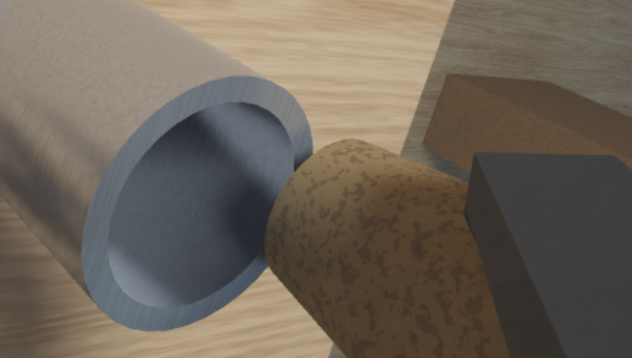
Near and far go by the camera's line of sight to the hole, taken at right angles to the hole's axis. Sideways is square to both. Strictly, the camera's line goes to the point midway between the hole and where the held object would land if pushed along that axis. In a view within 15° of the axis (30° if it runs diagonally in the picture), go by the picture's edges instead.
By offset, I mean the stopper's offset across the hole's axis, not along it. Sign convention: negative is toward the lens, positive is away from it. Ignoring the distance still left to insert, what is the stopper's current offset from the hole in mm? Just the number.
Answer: 18
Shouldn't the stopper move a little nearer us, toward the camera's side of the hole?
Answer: Yes
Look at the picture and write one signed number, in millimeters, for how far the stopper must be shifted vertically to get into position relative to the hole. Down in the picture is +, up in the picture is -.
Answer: +9 mm
